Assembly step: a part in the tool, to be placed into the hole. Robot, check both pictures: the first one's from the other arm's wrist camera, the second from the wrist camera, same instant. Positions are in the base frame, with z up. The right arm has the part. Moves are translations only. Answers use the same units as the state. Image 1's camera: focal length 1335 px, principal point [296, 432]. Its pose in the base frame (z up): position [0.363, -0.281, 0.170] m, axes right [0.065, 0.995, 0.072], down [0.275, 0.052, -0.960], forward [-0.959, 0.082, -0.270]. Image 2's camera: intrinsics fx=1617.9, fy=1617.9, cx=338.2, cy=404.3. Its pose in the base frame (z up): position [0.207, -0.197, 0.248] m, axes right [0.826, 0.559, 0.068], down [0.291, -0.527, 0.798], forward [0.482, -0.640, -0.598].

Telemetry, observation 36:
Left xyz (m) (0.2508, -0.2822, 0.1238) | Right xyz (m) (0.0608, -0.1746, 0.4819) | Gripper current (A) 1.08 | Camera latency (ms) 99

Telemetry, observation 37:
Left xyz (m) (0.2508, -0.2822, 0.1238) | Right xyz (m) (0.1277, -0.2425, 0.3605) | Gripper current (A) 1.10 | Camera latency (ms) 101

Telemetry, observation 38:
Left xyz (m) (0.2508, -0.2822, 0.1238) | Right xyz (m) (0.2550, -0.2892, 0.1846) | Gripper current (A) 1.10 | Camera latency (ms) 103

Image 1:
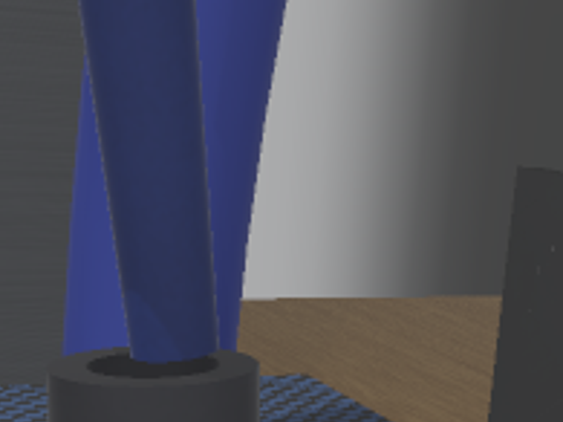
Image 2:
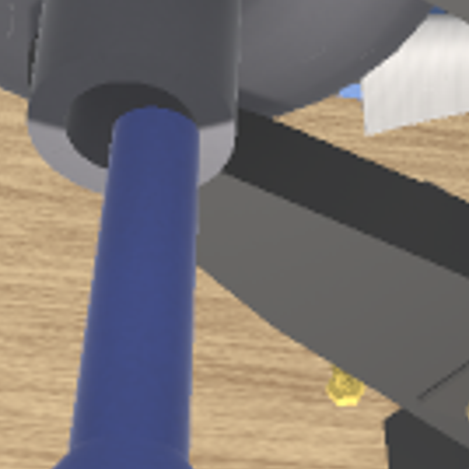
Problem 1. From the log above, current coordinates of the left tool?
(0.2508, -0.2822, 0.1238)
